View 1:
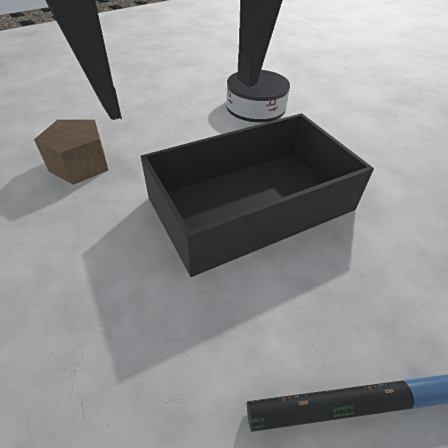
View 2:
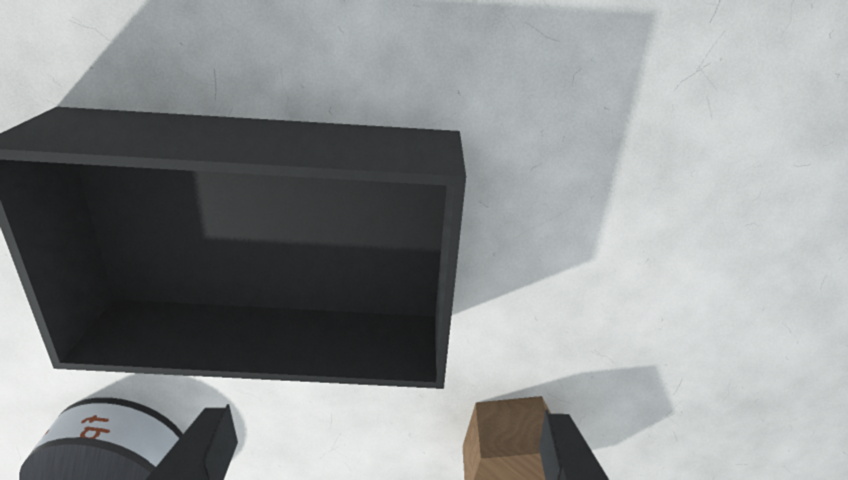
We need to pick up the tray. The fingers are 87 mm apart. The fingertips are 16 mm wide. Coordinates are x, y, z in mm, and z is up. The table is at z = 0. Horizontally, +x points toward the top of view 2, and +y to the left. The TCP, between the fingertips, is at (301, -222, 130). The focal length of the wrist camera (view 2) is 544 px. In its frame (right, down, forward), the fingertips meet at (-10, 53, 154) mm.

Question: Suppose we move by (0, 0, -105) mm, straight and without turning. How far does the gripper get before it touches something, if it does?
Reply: All the way
